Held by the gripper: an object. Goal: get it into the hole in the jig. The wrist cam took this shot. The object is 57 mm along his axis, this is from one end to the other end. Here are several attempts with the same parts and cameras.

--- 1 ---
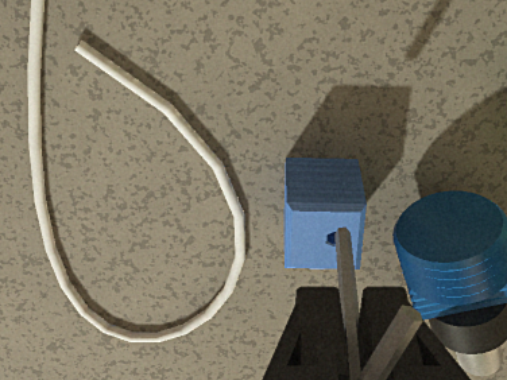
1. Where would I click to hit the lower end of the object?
(342, 232)
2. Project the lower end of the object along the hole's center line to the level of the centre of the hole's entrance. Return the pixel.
(340, 213)
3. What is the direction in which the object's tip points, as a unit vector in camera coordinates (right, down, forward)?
[0.07, -0.29, 0.96]
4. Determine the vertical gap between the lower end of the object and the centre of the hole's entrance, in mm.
7.8 mm

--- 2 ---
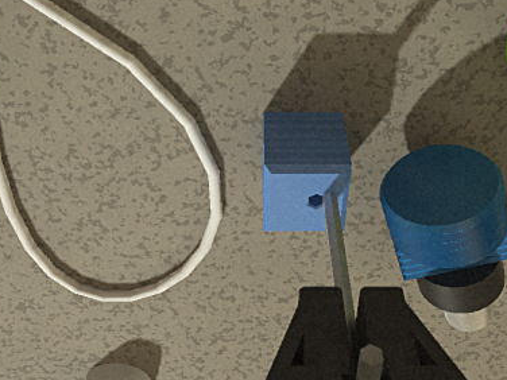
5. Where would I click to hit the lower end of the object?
(329, 197)
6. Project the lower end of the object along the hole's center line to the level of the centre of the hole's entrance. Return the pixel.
(329, 197)
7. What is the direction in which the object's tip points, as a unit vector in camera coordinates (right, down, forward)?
[-0.01, -0.55, 0.83]
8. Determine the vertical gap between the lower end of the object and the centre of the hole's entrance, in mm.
0.1 mm

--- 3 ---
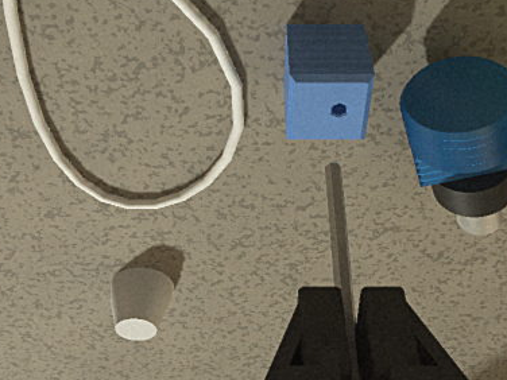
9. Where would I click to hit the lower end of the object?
(333, 166)
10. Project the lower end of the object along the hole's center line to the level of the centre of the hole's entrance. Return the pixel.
(326, 115)
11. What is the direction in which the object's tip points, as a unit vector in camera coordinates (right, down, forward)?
[-0.01, -0.78, 0.62]
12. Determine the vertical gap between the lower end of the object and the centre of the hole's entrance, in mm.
17.4 mm

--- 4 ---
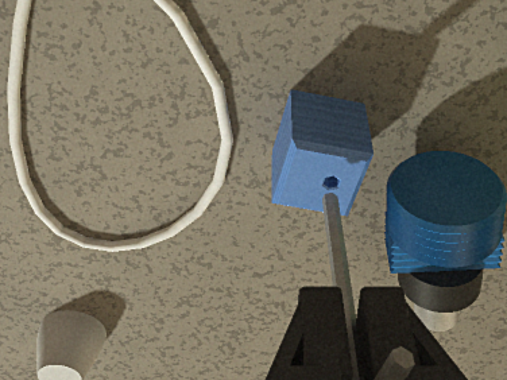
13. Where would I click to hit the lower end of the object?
(329, 197)
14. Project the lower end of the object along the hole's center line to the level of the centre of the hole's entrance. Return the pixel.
(328, 178)
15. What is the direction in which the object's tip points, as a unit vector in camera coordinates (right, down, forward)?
[-0.01, -0.55, 0.83]
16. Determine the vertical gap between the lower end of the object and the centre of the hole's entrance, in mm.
6.6 mm

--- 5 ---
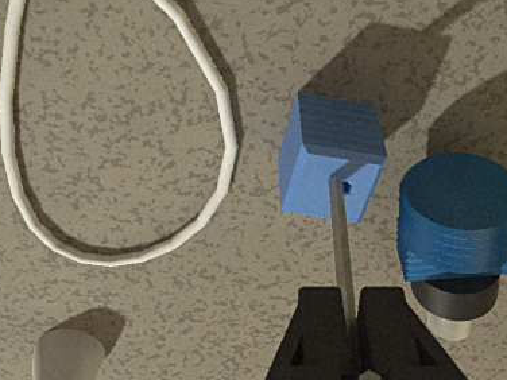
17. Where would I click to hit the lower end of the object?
(334, 180)
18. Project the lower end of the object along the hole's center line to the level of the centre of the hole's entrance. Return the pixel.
(334, 179)
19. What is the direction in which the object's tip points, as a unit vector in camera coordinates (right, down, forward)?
[0.01, -0.67, 0.74]
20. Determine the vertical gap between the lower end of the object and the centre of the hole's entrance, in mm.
0.4 mm

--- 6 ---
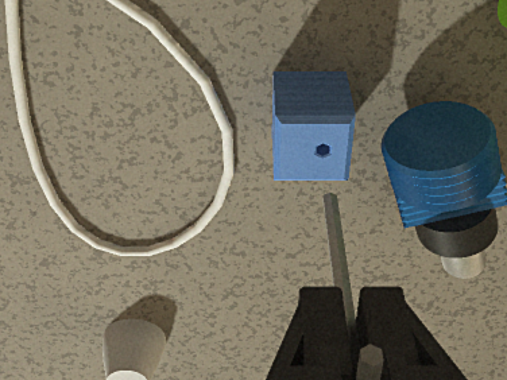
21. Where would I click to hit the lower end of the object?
(329, 197)
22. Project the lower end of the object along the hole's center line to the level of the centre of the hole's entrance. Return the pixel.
(323, 150)
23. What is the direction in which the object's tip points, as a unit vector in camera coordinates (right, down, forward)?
[-0.01, -0.55, 0.83]
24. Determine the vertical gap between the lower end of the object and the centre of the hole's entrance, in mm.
17.5 mm

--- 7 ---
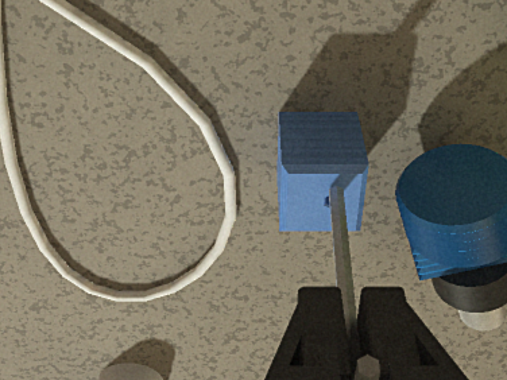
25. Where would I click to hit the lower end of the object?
(335, 190)
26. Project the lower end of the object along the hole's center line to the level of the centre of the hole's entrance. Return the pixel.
(335, 189)
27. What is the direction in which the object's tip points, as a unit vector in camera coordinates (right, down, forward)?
[0.02, -0.60, 0.80]
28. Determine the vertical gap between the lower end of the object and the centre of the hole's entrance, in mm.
0.3 mm

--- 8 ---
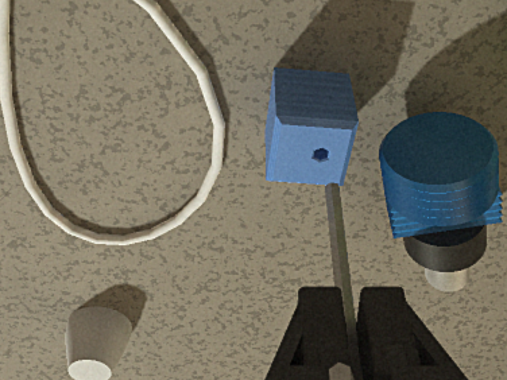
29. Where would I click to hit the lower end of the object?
(332, 186)
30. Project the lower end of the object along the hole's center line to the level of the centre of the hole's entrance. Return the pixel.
(327, 153)
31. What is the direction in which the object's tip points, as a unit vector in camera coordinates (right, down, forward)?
[0.00, -0.63, 0.78]
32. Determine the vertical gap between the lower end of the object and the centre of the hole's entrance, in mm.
12.0 mm
